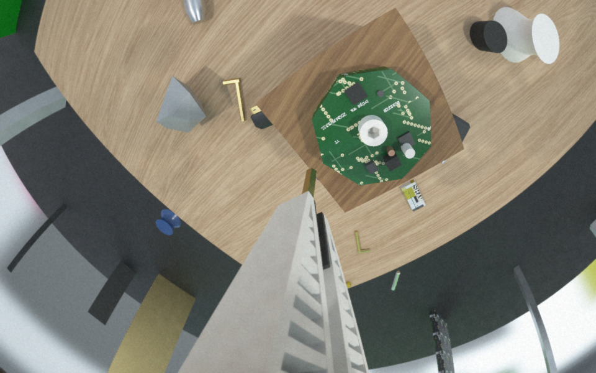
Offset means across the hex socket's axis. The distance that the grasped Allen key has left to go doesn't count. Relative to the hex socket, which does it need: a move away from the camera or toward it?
toward
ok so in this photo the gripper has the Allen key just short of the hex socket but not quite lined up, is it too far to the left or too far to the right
too far to the left
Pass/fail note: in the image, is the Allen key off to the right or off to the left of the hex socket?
Off to the left
